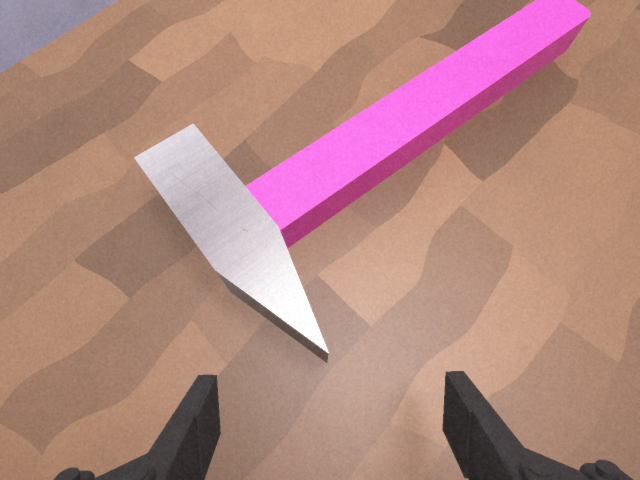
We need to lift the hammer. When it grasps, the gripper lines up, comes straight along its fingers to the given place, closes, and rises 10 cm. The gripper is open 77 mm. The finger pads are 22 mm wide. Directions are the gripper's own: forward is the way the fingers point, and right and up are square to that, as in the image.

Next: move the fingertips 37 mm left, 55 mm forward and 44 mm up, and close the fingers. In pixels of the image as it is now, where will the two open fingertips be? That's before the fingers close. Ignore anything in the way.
[161, 245] and [330, 243]

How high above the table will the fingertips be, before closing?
10 mm

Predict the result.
It swings in the fingers, since they grip too far from its center of mass.
